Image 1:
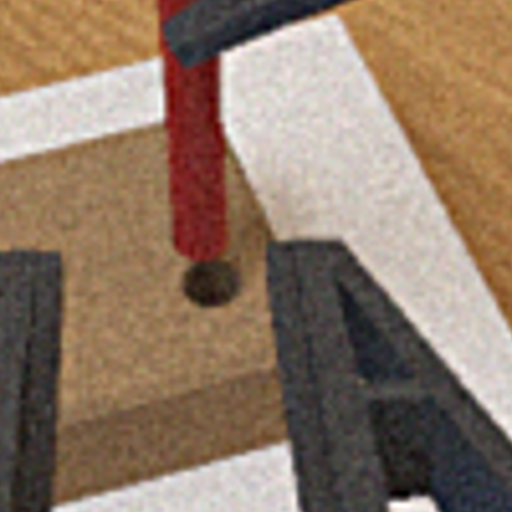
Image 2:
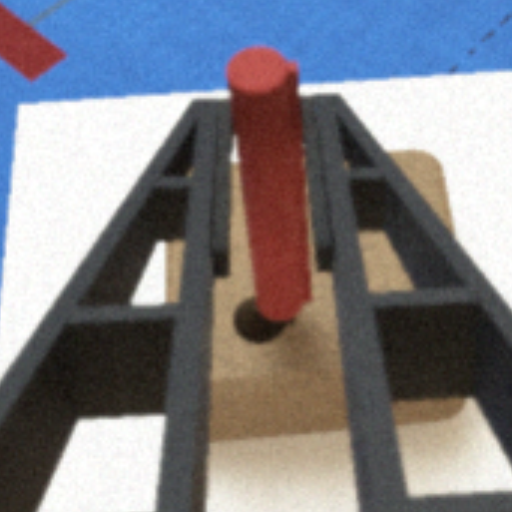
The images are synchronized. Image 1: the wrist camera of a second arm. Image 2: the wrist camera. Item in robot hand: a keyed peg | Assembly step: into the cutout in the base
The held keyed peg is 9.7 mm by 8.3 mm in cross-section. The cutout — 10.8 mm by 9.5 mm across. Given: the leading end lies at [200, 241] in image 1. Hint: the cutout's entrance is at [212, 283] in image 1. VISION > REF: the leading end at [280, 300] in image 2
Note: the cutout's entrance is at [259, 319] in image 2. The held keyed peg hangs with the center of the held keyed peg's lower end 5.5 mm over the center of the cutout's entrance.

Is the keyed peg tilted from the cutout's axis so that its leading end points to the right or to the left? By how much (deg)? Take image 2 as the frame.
Right, 1°
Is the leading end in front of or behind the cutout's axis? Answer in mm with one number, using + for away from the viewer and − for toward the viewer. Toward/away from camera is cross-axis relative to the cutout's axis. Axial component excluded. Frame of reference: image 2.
0
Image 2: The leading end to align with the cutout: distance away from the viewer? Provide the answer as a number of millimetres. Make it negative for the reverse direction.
0
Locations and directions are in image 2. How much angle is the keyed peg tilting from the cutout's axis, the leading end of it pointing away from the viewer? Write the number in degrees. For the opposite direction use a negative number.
0
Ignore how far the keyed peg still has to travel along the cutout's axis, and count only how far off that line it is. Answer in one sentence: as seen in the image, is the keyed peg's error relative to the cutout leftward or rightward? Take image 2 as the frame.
Its error is rightward.
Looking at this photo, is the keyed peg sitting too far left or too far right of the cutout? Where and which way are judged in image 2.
It's sitting too far right.
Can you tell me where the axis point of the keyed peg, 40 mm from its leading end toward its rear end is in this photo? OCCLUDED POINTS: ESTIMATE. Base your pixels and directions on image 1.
[190, 48]
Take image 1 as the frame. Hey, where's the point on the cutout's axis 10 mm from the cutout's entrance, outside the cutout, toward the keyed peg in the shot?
[209, 238]
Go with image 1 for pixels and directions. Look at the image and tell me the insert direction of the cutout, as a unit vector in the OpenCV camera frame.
[0.00, 0.68, 0.73]
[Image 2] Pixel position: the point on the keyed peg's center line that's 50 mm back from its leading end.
[262, 122]
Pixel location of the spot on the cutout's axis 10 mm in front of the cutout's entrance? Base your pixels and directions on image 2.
[257, 290]
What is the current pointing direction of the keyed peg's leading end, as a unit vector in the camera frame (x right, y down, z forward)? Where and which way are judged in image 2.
[0.00, 0.64, 0.76]
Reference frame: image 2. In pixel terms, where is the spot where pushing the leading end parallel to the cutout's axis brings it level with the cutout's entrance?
[281, 315]
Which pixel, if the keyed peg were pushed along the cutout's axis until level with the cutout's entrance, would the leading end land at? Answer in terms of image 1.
[202, 265]
